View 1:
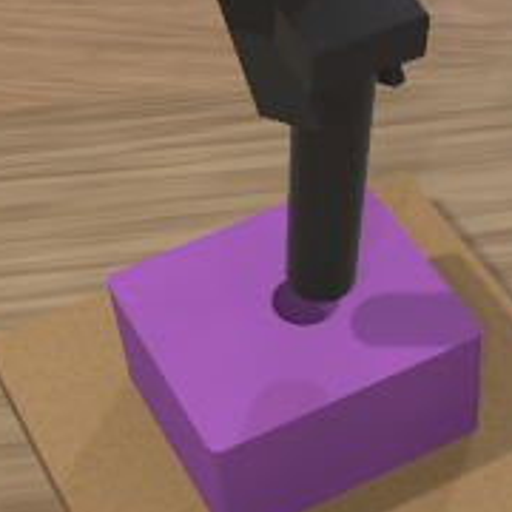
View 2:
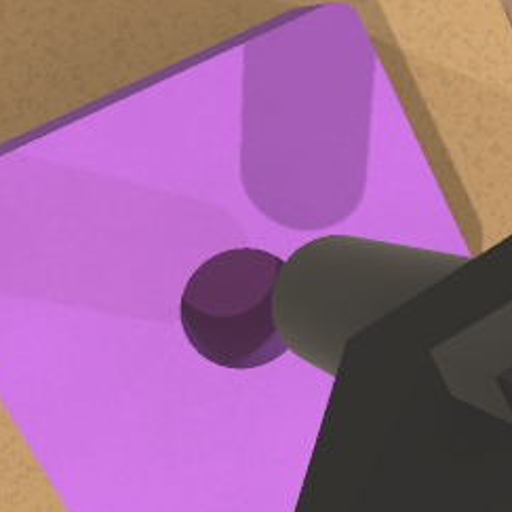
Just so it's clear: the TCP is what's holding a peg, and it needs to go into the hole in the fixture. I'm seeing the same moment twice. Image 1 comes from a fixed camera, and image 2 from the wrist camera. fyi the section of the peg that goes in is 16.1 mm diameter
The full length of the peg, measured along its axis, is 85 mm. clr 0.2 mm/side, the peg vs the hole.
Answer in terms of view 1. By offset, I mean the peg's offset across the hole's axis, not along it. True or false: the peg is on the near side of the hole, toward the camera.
True
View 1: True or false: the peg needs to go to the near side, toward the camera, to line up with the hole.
False
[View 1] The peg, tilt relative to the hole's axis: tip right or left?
Left
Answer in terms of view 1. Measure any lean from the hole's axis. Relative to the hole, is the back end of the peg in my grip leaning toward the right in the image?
Yes
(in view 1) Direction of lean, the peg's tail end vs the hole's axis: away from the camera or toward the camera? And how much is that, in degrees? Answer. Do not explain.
Toward, 7 degrees
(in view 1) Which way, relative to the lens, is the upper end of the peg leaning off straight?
Toward the lens
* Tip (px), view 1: (320, 273)
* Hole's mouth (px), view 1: (305, 299)
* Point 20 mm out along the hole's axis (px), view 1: (299, 240)
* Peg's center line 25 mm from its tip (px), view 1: (325, 203)
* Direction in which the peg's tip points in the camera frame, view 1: [-0.07, 0.54, 0.84]
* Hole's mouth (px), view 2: (244, 308)
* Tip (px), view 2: (337, 301)
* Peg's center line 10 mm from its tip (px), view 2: (362, 310)
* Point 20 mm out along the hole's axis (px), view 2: (260, 344)
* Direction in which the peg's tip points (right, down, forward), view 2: [-0.43, -0.04, 0.90]
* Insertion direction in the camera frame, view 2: [-0.32, -0.14, 0.94]
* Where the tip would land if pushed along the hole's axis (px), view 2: (314, 273)
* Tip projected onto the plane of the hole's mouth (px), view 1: (325, 327)
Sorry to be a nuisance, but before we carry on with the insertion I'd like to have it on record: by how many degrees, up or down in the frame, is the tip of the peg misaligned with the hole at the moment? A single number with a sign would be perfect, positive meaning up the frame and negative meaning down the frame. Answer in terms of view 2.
-5°
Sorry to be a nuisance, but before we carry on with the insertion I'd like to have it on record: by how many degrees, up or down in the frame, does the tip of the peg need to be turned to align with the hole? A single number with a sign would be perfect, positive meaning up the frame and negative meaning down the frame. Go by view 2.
+5°
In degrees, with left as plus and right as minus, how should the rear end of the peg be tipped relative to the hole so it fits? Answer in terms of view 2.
+7°
